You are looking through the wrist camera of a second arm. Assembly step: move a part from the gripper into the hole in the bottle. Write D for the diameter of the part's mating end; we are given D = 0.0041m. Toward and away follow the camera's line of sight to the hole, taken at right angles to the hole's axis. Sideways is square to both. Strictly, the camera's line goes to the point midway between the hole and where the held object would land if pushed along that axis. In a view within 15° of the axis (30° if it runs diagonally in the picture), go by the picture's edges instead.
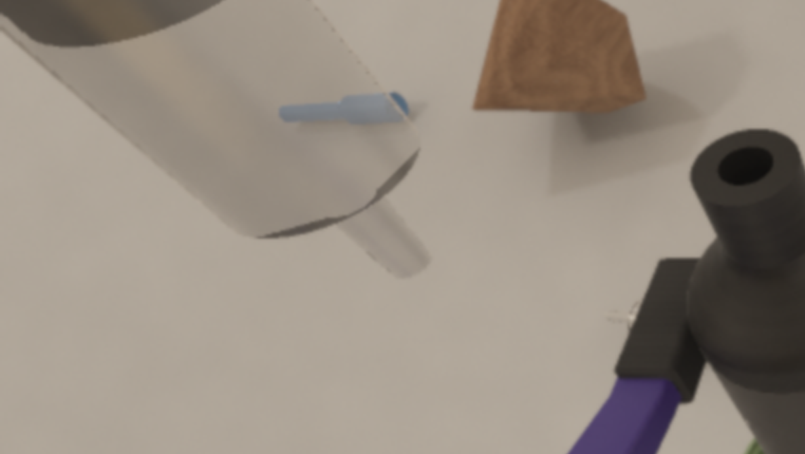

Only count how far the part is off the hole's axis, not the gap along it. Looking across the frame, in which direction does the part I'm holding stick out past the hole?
To the left.
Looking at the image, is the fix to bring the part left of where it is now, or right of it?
The fix is to bring it right.
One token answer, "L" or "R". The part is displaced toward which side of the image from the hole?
L
